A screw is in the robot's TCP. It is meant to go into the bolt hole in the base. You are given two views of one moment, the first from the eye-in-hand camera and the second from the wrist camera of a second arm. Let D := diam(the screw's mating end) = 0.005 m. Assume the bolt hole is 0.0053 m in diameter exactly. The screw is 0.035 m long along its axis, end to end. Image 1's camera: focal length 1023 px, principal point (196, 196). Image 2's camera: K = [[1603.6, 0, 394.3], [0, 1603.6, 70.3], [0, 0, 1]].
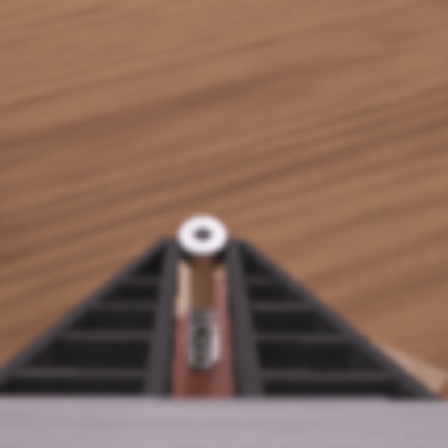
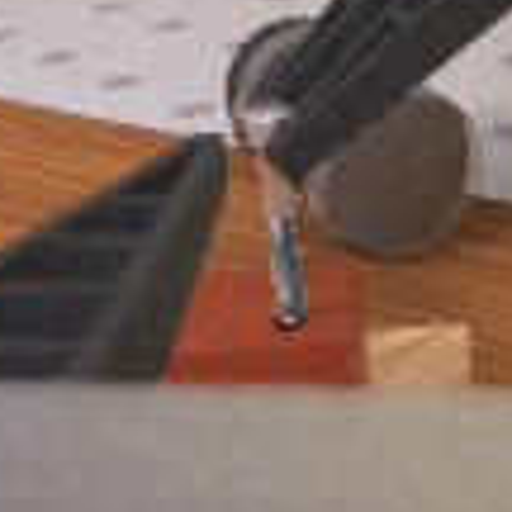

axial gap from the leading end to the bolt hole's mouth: 1.0 mm
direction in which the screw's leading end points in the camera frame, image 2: [0.10, 0.95, 0.30]
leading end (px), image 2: (293, 313)
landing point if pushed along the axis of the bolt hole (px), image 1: (201, 363)
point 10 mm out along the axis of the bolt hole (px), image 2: (281, 265)
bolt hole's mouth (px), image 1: (201, 359)

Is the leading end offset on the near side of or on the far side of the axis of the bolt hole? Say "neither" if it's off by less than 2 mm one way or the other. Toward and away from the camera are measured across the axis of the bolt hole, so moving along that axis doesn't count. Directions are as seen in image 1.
neither
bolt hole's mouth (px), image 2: (288, 321)
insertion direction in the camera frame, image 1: [0.00, 0.71, 0.71]
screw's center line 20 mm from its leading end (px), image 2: (278, 200)
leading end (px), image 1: (201, 360)

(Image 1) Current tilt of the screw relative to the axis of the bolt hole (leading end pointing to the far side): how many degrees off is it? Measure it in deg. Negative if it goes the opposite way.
0
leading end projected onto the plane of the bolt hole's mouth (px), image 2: (293, 319)
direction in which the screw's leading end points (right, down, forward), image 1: [0.00, 0.71, 0.71]
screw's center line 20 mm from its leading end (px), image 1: (202, 292)

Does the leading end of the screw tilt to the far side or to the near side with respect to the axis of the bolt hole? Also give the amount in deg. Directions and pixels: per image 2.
0 degrees
